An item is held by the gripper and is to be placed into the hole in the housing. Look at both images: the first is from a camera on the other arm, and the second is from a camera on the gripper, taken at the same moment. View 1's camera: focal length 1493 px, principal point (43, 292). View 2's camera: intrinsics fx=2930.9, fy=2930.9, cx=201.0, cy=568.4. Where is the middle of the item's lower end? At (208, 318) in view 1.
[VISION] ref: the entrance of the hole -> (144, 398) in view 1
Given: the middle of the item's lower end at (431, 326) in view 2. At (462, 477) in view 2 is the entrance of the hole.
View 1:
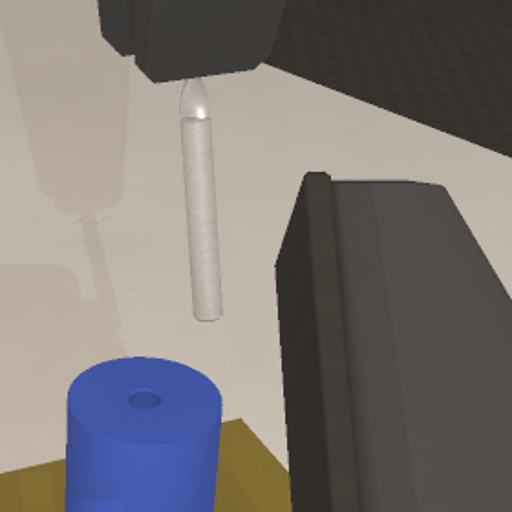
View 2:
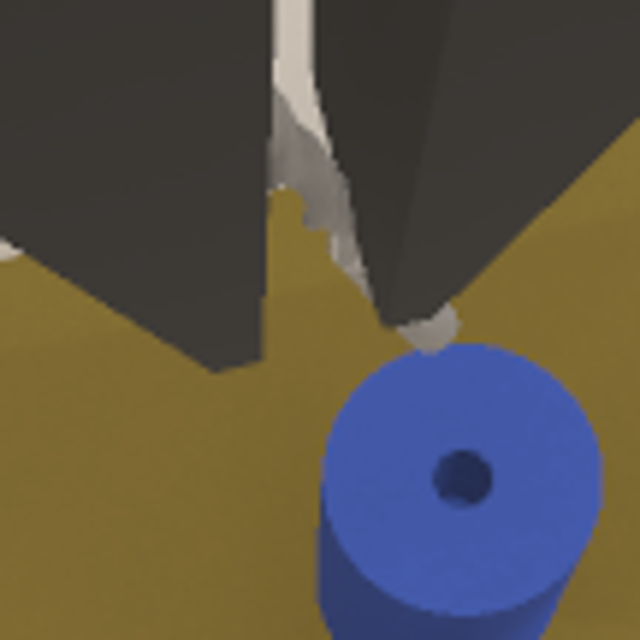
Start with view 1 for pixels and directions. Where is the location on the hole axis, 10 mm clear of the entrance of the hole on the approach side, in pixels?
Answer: (148, 325)

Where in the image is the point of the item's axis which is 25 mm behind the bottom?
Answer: (194, 103)

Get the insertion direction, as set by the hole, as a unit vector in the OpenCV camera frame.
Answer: [-0.01, 0.86, 0.50]

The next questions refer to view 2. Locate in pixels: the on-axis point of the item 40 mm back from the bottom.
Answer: (290, 159)

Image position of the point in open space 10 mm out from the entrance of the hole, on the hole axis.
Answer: (472, 439)

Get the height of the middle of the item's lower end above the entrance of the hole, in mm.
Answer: 9 mm

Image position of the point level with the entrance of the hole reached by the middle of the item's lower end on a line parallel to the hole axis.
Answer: (424, 366)

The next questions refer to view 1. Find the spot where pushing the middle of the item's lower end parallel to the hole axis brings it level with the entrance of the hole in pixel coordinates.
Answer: (203, 383)

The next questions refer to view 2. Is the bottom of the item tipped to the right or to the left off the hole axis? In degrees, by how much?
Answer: right, 13°

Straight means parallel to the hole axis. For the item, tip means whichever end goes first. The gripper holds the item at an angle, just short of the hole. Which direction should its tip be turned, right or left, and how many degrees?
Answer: Left, 13 degrees

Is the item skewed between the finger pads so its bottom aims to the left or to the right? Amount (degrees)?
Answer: right, 14°

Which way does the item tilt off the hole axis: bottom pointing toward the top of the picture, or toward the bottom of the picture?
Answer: up

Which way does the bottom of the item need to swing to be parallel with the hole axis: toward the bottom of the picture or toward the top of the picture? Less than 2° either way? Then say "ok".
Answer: down

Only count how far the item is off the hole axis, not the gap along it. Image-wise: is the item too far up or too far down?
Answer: Too far up

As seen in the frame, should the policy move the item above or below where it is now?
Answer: Below
